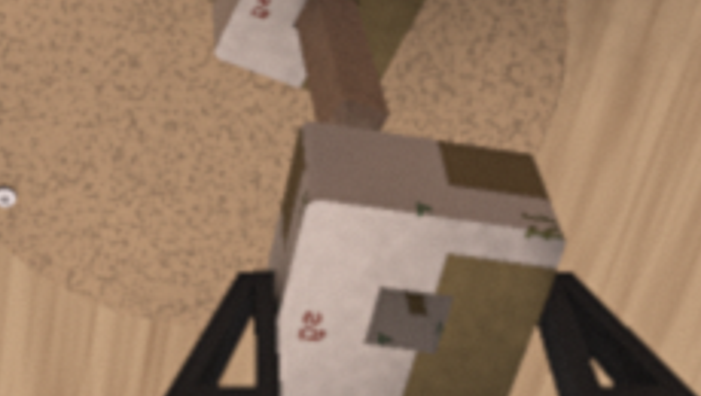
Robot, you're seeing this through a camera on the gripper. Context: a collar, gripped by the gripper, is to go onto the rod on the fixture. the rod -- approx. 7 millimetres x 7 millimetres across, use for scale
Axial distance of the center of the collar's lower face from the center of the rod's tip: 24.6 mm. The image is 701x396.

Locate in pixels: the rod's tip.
(355, 132)
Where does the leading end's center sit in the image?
(392, 233)
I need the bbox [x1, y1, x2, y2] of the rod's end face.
[333, 113, 378, 150]
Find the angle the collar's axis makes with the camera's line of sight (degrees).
37 deg
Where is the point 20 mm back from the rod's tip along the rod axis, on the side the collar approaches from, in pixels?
(379, 221)
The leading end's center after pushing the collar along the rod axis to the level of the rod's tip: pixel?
(361, 121)
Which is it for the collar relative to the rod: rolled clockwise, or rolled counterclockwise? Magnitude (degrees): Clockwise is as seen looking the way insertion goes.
counterclockwise, 14 deg
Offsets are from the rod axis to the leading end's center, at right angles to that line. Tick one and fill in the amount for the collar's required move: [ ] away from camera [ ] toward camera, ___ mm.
Away from camera, 1.4 mm
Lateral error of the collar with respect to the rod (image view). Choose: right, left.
Right
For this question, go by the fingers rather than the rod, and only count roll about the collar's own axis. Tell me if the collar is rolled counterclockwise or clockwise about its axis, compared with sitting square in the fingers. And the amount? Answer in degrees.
clockwise, 10 deg
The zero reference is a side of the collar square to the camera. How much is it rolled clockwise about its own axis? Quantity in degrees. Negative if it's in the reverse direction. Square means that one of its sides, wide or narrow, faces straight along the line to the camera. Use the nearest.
22
